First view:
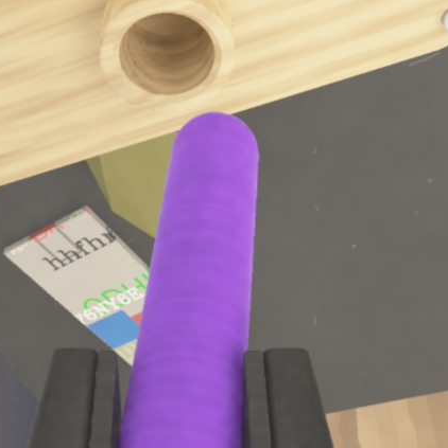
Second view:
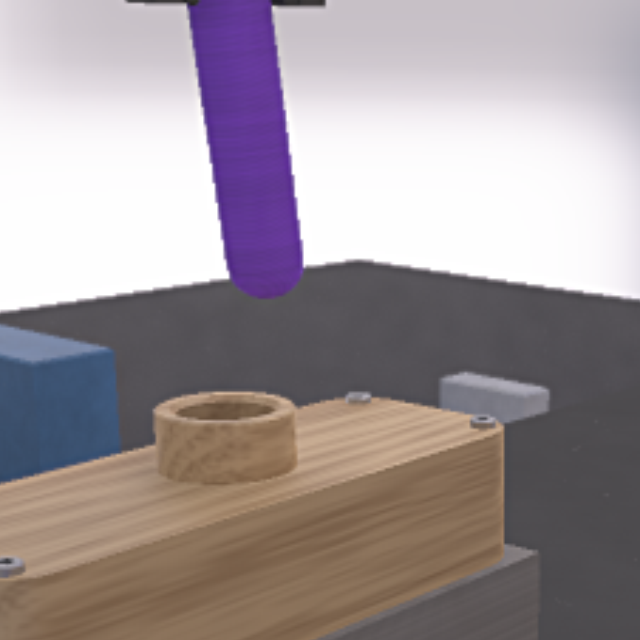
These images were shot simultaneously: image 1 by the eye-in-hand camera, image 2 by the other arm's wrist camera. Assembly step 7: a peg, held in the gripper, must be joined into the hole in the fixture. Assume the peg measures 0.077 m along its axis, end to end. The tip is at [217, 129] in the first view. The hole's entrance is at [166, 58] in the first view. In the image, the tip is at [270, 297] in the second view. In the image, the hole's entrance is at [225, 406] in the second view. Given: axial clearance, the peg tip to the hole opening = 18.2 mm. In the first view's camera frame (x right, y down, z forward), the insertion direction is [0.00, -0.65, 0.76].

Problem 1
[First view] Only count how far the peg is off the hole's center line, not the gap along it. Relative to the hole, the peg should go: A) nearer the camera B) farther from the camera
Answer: A
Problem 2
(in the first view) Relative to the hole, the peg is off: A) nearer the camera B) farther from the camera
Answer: B
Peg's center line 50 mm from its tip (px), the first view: [185, 398]
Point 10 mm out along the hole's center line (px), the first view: [166, 92]
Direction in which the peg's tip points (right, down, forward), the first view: [0.10, -0.64, 0.76]
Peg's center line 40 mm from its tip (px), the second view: [236, 52]
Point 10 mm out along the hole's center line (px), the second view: [222, 348]
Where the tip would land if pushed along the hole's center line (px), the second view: [274, 403]
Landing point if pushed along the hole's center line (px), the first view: [214, 66]
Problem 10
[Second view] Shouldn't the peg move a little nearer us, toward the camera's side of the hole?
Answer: Yes
